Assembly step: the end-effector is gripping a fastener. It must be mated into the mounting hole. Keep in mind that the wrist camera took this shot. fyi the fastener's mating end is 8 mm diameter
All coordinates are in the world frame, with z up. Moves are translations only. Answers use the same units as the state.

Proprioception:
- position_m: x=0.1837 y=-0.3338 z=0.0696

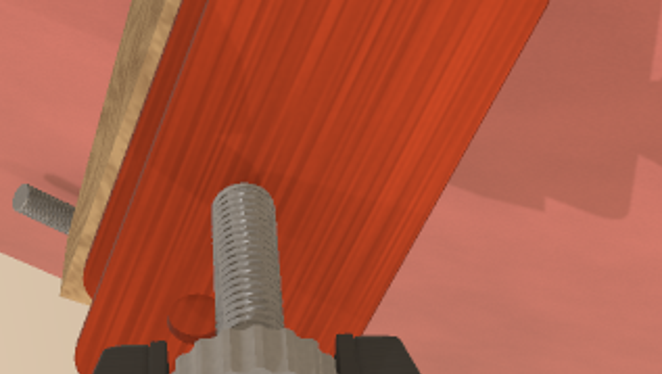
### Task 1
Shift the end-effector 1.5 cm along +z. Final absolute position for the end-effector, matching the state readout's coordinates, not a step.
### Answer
x=0.1837 y=-0.3338 z=0.0846
